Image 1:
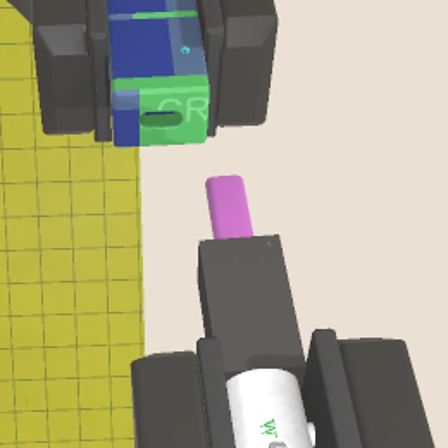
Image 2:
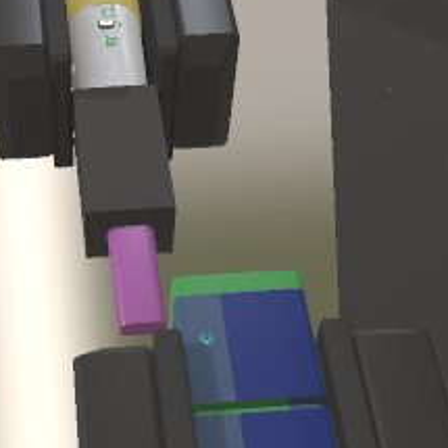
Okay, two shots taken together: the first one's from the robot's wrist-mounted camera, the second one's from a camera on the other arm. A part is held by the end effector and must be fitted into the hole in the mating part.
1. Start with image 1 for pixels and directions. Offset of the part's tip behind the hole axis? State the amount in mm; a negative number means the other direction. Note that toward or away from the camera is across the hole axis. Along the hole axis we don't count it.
7.3
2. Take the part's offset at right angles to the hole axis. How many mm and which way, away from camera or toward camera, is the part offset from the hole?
7.3 mm away from the camera.
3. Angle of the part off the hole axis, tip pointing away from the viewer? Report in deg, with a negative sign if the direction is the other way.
-1
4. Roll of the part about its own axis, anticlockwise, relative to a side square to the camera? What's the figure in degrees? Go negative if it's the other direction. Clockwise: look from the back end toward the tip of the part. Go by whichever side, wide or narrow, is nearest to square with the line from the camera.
-10
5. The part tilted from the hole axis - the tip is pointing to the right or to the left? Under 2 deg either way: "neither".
neither
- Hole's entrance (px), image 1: (160, 120)
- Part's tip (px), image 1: (223, 181)
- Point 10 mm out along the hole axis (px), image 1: (168, 189)
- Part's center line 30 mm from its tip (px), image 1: (265, 419)
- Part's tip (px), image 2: (143, 328)
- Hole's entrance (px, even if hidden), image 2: (232, 300)
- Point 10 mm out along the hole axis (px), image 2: (216, 205)
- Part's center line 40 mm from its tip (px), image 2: (101, 21)
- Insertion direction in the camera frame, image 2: [0.06, 0.82, -0.57]
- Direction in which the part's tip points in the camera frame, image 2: [0.08, 0.81, -0.58]
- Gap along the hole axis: 2.6 mm
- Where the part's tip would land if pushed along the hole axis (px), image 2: (145, 354)
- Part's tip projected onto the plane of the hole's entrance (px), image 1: (221, 164)
